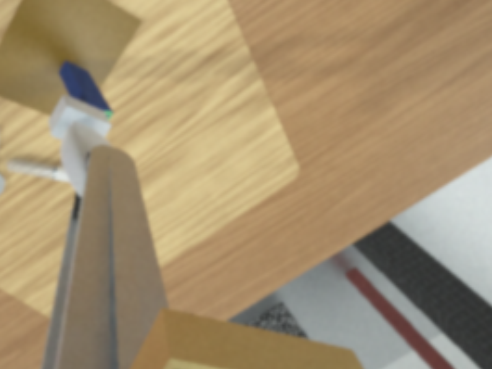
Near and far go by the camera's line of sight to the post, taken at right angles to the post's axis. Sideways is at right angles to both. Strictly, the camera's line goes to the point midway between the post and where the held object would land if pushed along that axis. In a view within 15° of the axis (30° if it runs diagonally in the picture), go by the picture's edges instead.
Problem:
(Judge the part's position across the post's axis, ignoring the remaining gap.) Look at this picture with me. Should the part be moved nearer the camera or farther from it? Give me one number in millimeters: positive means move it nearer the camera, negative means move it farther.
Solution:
-4 mm
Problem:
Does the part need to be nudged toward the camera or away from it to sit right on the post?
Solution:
Away from it
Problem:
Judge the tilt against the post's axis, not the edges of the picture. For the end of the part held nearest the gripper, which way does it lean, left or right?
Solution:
left
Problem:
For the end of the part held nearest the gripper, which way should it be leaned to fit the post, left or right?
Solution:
right
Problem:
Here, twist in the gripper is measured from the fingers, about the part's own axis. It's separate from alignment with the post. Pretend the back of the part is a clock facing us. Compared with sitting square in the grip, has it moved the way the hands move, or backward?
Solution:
It has moved the way the hands move, 14°.
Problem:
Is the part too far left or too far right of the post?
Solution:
left
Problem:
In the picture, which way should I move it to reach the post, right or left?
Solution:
right
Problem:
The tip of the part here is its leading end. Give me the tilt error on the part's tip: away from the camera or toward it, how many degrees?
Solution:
Away from the camera, 4°
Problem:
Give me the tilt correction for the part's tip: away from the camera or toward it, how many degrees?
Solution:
Toward the camera, 4°
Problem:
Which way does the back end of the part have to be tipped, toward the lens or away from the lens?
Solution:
Away from the lens
